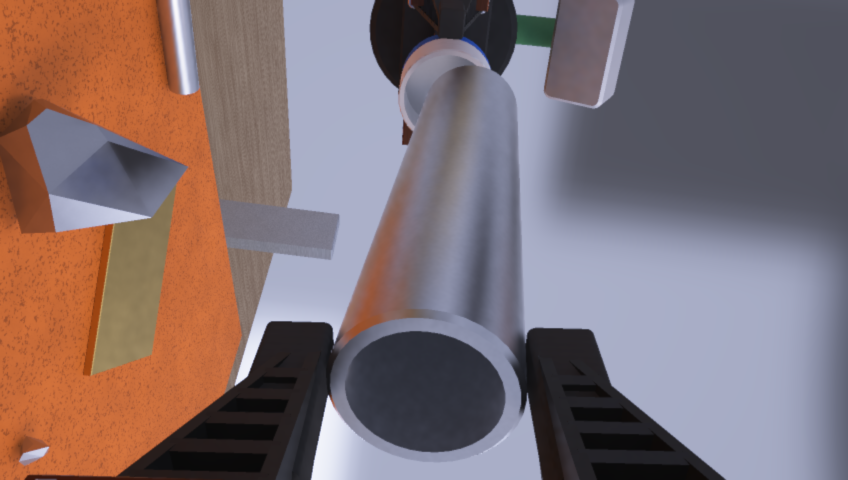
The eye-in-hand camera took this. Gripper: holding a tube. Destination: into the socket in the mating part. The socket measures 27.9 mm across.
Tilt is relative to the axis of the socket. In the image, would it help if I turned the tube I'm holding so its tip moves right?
No
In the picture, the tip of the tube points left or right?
right
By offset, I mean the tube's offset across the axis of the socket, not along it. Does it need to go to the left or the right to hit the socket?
left
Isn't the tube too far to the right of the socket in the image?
Yes
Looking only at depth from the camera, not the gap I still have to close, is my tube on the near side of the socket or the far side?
It's on the near side.
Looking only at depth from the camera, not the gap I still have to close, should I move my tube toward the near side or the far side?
Toward the far side.
